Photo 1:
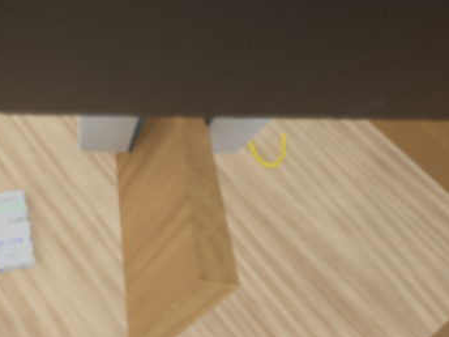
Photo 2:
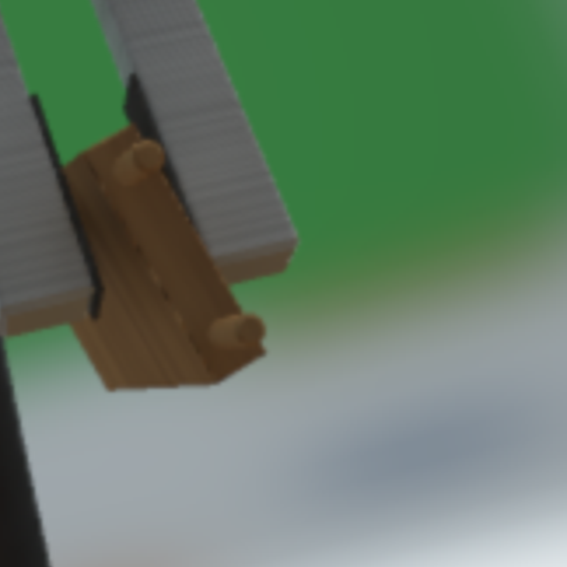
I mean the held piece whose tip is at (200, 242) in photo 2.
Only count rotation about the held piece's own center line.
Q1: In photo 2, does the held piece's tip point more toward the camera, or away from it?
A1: Toward
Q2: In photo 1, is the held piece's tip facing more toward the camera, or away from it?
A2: Away
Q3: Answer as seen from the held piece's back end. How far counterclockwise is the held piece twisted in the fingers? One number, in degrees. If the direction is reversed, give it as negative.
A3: -17
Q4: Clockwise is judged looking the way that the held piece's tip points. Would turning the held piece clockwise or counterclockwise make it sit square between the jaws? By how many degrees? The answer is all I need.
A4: 17° counterclockwise
